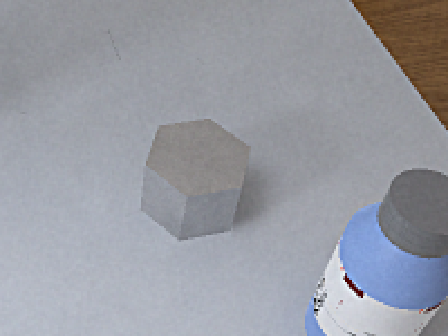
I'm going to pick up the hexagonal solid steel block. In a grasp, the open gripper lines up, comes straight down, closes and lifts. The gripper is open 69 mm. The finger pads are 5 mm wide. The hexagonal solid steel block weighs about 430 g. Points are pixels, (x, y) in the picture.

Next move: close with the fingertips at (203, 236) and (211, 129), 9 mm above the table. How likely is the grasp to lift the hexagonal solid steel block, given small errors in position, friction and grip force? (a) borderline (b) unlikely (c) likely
a
